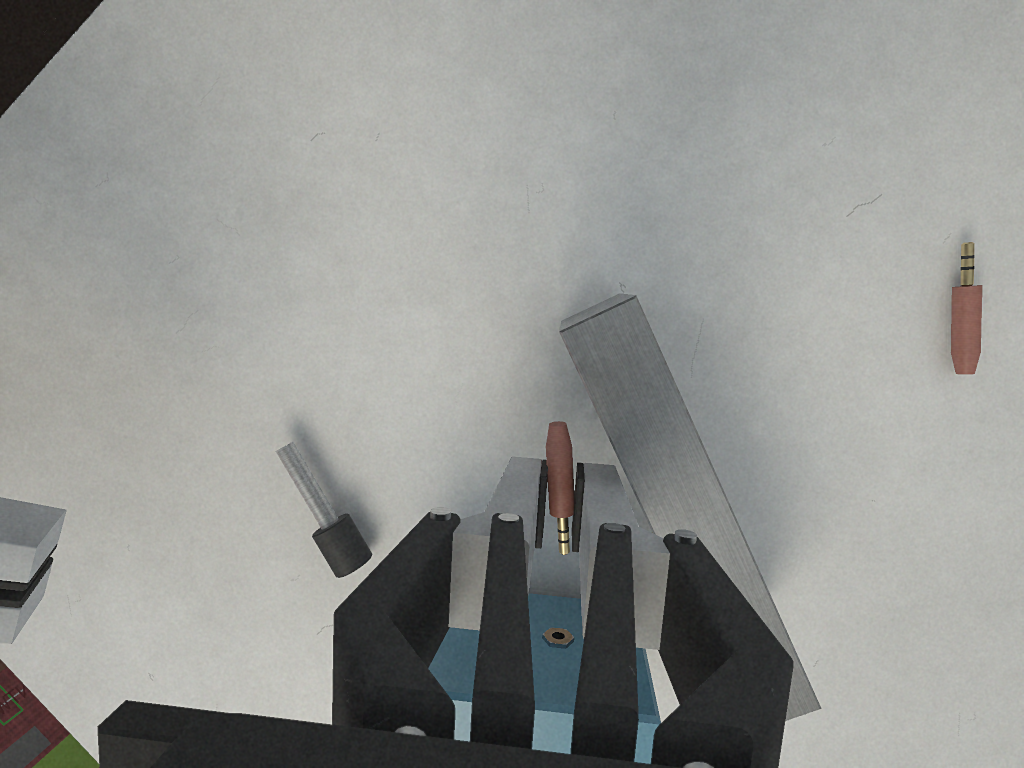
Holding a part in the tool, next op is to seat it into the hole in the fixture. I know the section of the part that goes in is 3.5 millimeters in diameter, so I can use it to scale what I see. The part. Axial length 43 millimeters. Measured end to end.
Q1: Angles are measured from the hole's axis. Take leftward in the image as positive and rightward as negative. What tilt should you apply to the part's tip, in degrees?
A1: 7°
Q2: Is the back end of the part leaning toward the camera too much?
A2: Yes
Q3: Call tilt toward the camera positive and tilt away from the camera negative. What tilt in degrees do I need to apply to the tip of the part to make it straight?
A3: +5°
